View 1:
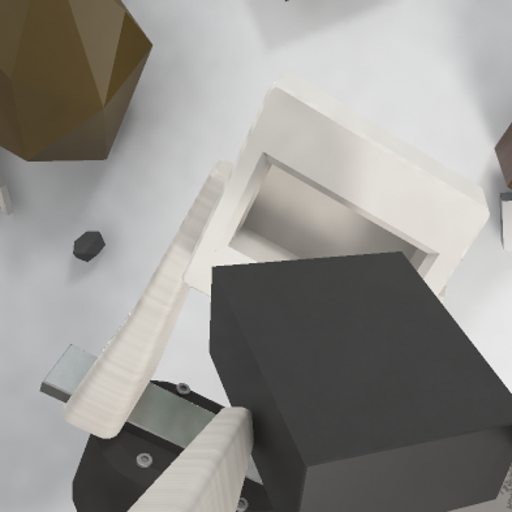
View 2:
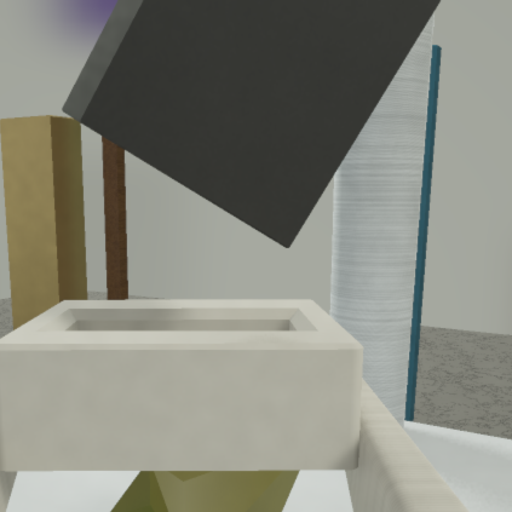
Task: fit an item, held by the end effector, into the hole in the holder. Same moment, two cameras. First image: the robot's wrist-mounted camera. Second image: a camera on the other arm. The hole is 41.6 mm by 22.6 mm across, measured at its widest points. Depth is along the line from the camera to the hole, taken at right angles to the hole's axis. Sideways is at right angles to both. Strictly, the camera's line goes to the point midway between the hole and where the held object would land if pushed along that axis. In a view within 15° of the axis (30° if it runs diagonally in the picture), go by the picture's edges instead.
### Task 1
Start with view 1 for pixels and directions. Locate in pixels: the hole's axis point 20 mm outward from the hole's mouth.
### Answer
(316, 283)

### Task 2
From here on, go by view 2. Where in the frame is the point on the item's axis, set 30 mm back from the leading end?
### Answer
(268, 14)

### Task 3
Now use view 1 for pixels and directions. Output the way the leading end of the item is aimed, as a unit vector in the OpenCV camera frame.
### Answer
[-0.41, -0.66, 0.63]

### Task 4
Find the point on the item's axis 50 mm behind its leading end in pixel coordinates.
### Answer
(408, 476)

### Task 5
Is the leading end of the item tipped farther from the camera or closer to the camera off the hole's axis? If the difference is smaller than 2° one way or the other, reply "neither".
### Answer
closer

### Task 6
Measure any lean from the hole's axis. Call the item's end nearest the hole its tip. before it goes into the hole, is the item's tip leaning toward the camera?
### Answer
yes

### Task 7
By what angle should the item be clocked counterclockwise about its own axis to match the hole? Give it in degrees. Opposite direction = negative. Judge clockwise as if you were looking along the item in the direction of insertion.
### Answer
-22

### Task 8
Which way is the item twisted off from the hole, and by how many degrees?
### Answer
Counterclockwise, 22°

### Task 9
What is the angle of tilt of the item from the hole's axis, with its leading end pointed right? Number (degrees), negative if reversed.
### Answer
-30

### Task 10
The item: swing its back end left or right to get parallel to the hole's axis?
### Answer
left

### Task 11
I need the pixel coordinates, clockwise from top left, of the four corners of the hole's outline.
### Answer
(267, 164), (428, 256), (380, 331), (225, 248)

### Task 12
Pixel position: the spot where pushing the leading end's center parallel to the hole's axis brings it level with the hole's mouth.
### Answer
(319, 261)

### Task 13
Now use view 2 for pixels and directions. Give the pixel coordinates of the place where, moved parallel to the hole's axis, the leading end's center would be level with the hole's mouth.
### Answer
(176, 320)

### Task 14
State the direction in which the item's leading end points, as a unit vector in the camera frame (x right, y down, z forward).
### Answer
[-0.51, 0.84, 0.19]

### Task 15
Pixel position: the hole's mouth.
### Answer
(180, 318)

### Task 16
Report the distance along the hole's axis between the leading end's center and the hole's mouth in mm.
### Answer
24 mm

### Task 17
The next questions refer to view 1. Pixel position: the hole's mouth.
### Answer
(326, 252)

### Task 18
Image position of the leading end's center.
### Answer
(305, 300)

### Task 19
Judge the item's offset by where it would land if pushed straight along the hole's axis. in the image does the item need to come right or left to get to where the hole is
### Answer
right

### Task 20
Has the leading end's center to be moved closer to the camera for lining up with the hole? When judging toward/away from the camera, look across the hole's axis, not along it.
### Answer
yes

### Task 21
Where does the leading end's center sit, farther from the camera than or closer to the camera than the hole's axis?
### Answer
farther

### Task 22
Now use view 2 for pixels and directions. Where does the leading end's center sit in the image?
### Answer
(175, 180)

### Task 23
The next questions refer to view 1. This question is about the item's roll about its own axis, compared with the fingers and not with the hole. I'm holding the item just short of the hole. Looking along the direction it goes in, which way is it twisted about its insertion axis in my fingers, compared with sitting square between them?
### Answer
Clockwise

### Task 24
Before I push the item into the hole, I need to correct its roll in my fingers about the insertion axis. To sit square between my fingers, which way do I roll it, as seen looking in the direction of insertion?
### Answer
Counterclockwise

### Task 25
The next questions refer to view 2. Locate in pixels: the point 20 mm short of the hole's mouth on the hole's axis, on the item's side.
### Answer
(179, 204)

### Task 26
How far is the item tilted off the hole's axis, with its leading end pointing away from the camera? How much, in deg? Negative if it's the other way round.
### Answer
2

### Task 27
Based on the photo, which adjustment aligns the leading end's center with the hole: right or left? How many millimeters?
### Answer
right, 1 mm
